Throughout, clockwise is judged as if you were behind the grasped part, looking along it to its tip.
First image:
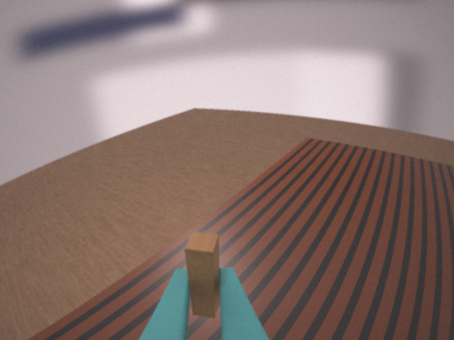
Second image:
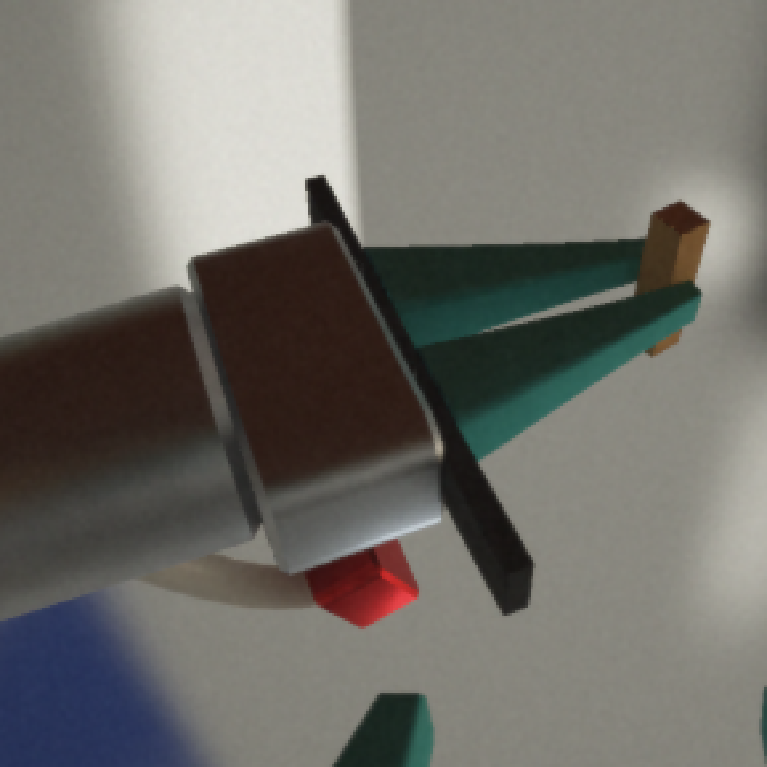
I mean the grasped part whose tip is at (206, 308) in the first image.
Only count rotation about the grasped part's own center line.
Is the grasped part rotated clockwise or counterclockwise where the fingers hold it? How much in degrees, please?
clockwise, 13°
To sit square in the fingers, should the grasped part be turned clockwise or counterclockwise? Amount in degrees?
counterclockwise, 13°
